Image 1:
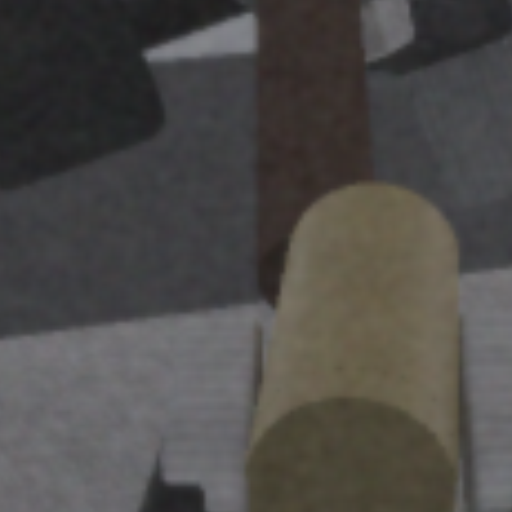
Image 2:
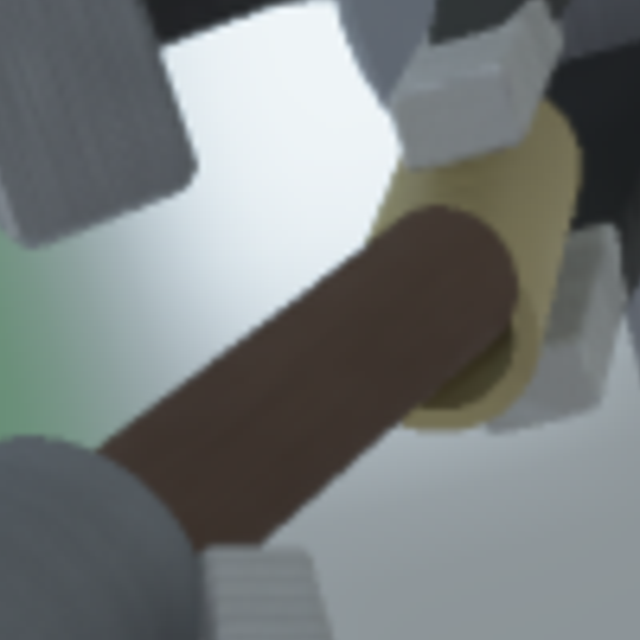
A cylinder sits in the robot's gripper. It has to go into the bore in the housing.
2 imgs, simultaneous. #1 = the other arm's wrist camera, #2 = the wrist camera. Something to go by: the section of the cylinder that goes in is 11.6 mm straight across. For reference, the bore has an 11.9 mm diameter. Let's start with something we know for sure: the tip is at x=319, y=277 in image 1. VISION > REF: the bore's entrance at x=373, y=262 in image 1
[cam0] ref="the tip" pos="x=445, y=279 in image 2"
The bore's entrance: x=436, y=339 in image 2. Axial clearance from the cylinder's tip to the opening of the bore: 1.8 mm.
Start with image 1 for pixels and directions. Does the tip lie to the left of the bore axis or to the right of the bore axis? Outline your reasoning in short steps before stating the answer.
Tip at x=319, y=277, bore at x=373, y=262
Gap along the axis ≈ 1.8 mm
Pushed straight in, it lands at x=318, y=285
Its miss has a component of 51.9 px left
Scale that way ≈ 10.88 px/mm
Offset = 51.9 / 10.88 = 4.8 mm
Answer: left
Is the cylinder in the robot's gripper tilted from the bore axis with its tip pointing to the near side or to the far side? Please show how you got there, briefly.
Tip at x=319, y=277
30 mm back along its center line: x=311, y=91
If it were straight, that would be at x=338, y=160
The difference has a component of 69.4 px to the near side
At about 8.84 px/mm, that's 69.4 / 8.84 = 7.9 mm
Its rear end leans asin(7.9 / 30) = 15° that way, so its tip points to the far side
Answer: far side
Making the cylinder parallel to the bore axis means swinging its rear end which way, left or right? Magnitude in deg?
7 degrees right
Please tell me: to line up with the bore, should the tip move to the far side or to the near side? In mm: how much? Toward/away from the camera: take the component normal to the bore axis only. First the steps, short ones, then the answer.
Image 1: tip at x=319, y=277, bore at x=373, y=262
Image 2: tip at x=445, y=279, bore at x=436, y=339
Let g be the gap along the axis, d the offset away from image 1's camera, and s the offset to the right in image 1
s ≈ -4.8 mm
In image 1 it looks -2.0 mm out along the axis: 0.41 g - 0.91 d - 0.03 s = -2.0
In image 2 it looks -0.7 mm across the axis (right is positive): 0.77 d + 0.64 s = -0.7
Solving: g = 1.6 mm, d = 3.1 mm
Answer: 3.1 mm to the near side
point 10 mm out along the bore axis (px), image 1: x=378, y=219
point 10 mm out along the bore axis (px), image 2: x=420, y=389
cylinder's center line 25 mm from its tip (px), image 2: x=300, y=398
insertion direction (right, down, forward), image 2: [0.28, -0.44, 0.85]
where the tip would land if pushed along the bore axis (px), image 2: x=448, y=270
